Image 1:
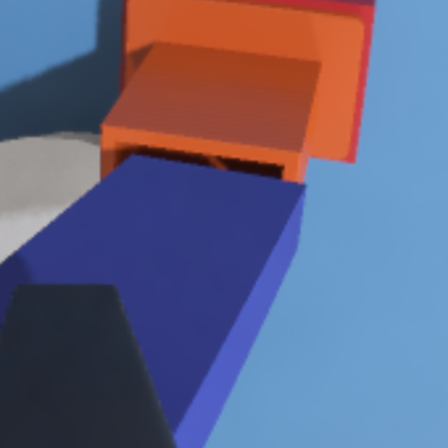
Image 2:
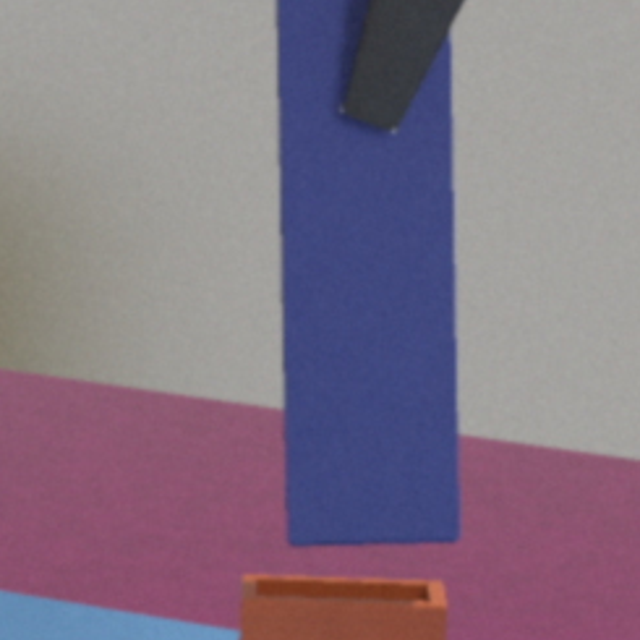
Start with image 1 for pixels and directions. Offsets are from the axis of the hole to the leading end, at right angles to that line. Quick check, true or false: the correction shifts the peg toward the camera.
False
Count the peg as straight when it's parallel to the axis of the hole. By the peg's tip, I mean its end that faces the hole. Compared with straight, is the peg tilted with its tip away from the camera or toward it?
It's tilted with its tip away from the camera.
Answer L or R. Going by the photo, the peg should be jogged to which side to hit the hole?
L
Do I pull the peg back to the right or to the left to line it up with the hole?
left
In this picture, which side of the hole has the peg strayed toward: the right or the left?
It has strayed toward the right.
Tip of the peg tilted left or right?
Right
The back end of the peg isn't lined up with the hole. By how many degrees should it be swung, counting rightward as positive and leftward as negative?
+6.2°
